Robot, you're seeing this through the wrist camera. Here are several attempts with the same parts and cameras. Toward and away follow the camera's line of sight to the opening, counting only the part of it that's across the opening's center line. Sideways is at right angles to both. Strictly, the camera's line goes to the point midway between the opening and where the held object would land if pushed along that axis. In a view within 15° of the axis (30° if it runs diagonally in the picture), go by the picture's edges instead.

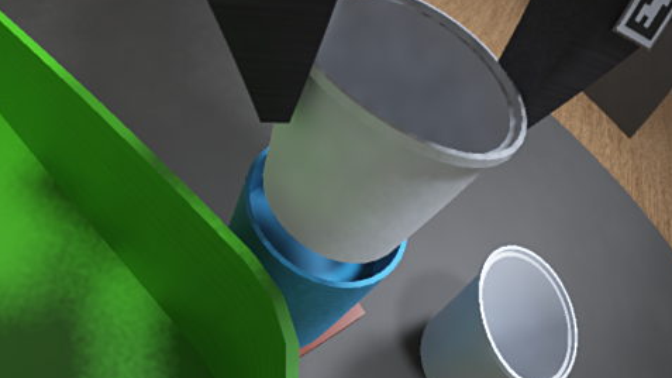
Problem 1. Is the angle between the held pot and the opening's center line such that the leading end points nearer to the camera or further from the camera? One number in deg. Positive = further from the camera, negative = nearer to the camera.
0
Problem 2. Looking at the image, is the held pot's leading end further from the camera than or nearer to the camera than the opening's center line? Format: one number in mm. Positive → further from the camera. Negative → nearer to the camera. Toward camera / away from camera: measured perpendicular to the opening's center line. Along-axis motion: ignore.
0.0
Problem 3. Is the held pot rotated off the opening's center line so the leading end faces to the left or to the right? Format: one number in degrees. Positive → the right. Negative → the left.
0
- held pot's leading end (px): (338, 191)
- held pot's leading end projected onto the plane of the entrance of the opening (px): (330, 204)

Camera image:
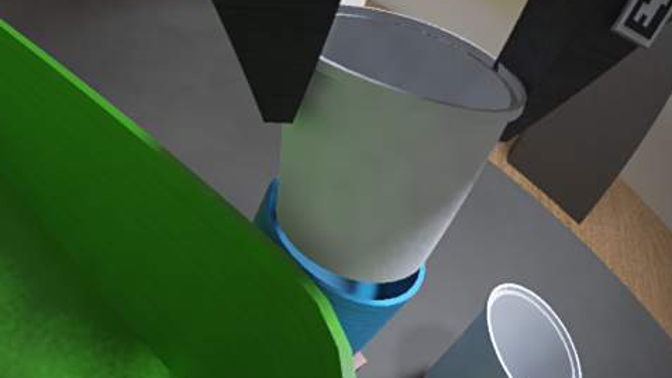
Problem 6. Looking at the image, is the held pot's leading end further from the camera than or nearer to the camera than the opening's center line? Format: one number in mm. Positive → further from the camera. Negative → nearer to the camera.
-2.4
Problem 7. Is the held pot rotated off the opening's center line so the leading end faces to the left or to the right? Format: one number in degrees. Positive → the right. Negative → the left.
10
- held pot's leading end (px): (354, 219)
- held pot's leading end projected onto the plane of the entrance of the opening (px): (346, 232)

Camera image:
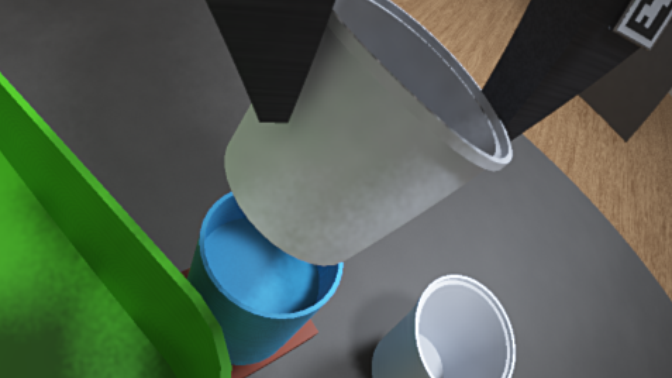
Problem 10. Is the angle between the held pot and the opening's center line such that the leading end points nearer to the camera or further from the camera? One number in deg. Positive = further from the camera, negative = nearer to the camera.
-13
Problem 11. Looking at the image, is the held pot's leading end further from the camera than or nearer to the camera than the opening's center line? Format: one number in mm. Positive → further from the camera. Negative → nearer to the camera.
-6.2
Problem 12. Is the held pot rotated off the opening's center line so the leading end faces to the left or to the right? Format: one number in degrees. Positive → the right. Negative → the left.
-14
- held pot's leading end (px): (297, 190)
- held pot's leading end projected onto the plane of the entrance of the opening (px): (260, 260)
